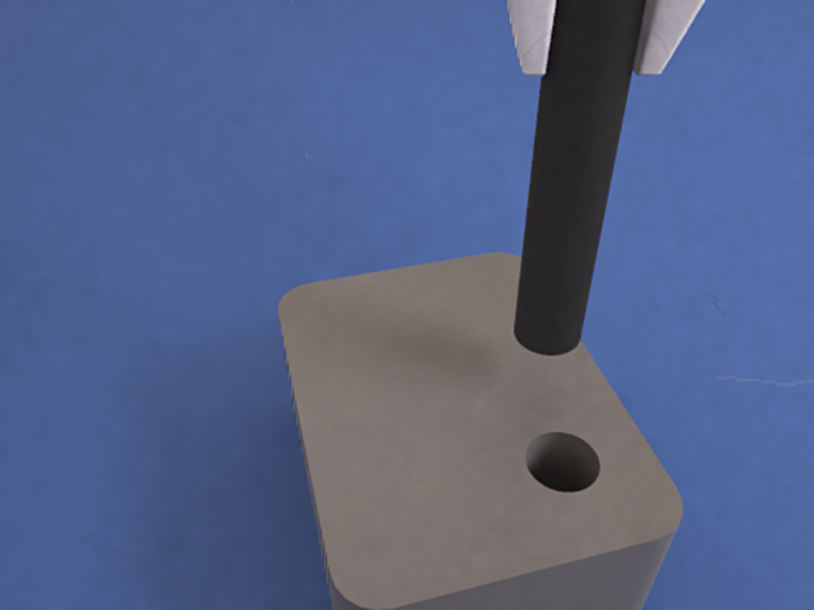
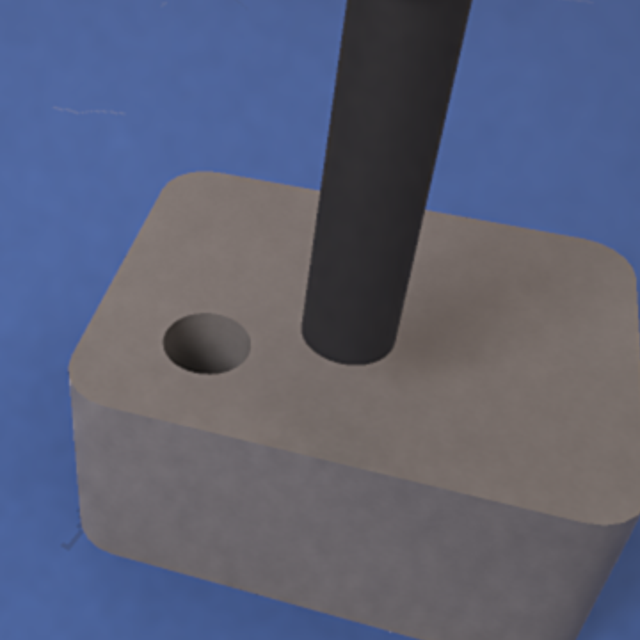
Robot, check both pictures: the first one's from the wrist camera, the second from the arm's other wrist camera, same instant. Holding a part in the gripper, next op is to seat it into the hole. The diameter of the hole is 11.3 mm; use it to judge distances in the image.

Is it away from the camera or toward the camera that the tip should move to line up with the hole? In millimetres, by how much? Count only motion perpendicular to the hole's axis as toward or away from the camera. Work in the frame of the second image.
away, 6 mm
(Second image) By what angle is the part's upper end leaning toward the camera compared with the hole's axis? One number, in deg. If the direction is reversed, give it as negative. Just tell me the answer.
-1
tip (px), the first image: (547, 332)
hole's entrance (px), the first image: (562, 461)
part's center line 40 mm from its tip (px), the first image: (582, 98)
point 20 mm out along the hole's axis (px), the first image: (583, 369)
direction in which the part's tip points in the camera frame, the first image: [0.02, 0.76, 0.65]
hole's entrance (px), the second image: (206, 342)
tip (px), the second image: (348, 332)
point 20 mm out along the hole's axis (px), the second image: (212, 217)
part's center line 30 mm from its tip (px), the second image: (390, 101)
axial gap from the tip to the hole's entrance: 10 mm
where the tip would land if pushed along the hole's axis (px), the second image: (337, 393)
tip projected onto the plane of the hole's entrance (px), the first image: (539, 375)
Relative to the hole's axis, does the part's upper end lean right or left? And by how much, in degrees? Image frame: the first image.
left, 1 degree
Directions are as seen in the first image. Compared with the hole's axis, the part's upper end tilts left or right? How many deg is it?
left, 1 degree
